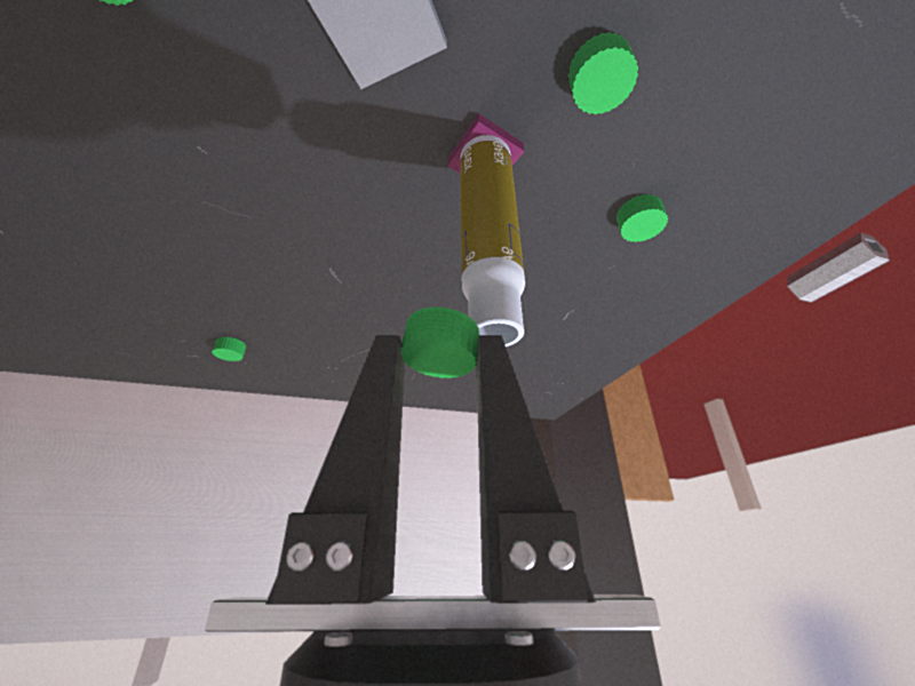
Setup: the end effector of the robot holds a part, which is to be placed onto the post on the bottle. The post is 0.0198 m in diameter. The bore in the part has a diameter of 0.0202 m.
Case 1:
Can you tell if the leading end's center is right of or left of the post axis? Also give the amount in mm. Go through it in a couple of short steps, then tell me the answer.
Leading end at (443, 329), post at (496, 335)
Gap along the axis ≈ 3.6 mm
Pushed straight on, it lands at (443, 320)
Its miss has a component of 52.4 px left
Scale that way ≈ 2.86 px/mm
Offset = 52.4 / 2.86 = 18.3 mm
Answer: 18.3 mm left
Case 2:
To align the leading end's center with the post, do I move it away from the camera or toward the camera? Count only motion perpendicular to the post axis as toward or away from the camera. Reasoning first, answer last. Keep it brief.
Leading end at (443, 329), post at (496, 335)
Gap along the axis ≈ 3.6 mm
Pushed straight on, it lands at (443, 320)
Its miss has a component of 16.0 px toward the camera
Scale that way ≈ 1.49 px/mm
Offset = 16.0 / 1.49 = 10.7 mm
Answer: Away
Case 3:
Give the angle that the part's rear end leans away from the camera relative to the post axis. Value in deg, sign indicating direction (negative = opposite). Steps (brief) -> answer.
Leading end at (443, 329)
10 mm back along its center line: (438, 355)
If it were straight, that would be at (442, 356)
The difference has a component of 0.9 px toward the camera
At about 1.46 px/mm, that's 0.9 / 1.46 = 0.6 mm
Its rear end leans asin(0.6 / 10) = 3° that way, so its leading end points away from the camera
Answer: -3
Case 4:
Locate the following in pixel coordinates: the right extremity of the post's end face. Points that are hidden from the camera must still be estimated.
(523, 334)
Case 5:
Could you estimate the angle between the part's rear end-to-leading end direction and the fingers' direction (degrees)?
8
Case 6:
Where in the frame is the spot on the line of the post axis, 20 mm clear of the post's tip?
(499, 386)
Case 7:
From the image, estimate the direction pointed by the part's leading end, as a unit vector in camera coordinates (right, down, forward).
[0.13, -0.84, 0.53]
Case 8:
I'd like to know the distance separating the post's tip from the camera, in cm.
14.2 cm
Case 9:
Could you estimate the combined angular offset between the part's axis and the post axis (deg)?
8
